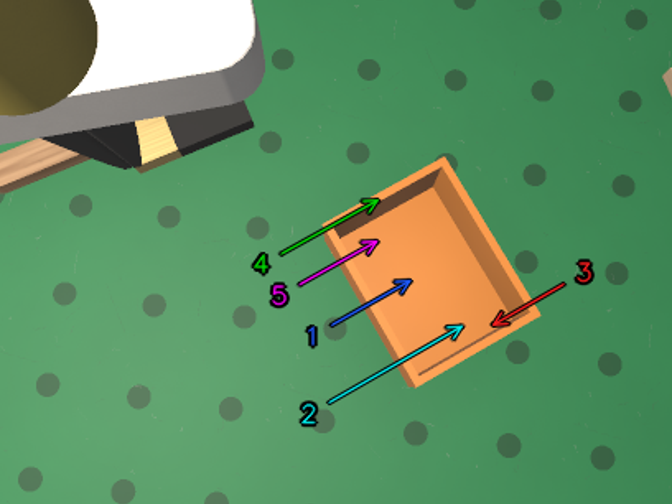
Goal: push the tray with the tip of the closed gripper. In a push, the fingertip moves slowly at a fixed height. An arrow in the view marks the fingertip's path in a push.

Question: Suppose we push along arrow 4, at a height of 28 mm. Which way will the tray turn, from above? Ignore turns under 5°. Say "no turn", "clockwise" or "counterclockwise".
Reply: clockwise
